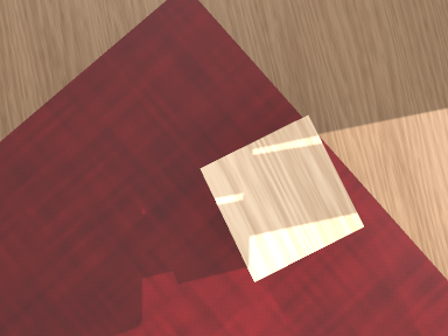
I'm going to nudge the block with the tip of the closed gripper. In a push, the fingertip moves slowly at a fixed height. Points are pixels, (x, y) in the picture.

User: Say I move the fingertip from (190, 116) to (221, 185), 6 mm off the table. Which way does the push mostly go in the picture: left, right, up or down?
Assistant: down

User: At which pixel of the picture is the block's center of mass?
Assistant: (282, 194)

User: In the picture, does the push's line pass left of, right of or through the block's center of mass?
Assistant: Left of it

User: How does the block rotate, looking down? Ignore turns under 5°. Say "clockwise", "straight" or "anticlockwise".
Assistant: anticlockwise
